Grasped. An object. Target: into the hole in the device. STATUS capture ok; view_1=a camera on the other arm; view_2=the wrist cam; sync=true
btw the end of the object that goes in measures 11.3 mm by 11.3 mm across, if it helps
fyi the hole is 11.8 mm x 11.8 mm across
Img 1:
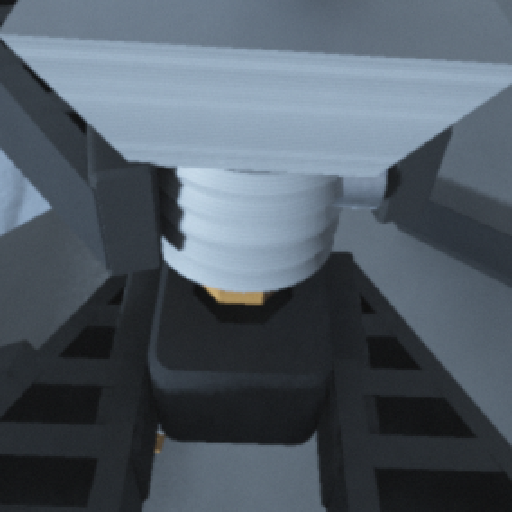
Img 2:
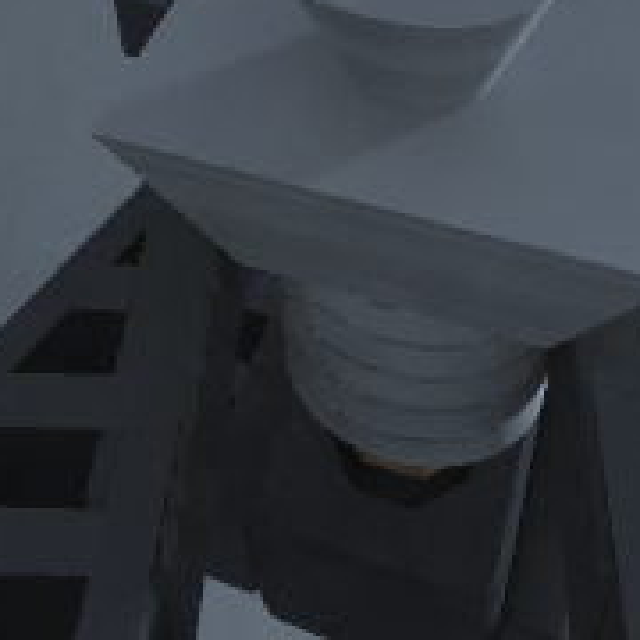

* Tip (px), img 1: (241, 260)
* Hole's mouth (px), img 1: (243, 276)
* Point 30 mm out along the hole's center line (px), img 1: (251, 78)
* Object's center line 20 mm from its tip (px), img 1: (252, 138)
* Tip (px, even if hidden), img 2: (413, 400)
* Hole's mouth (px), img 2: (406, 422)
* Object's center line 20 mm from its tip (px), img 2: (416, 242)
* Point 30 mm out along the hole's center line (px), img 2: (422, 195)
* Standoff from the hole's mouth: 3.5 mm
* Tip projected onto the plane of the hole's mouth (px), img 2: (411, 422)
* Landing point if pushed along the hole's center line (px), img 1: (240, 277)
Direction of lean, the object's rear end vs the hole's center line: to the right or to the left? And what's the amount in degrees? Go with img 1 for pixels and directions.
2° right
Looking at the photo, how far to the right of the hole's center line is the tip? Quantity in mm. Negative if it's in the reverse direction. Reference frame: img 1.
-0.4
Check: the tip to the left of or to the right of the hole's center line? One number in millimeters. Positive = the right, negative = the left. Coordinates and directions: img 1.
-0.4
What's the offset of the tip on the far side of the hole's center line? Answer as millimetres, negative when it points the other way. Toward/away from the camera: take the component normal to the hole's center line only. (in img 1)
-0.1
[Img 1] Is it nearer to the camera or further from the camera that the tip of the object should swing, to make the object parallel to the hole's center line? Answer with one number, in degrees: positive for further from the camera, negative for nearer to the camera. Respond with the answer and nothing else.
-2
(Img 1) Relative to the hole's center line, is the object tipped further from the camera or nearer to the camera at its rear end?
Nearer
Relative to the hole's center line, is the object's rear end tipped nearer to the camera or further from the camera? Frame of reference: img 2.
Further
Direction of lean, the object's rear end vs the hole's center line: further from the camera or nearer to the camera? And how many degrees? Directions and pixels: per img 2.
2° further
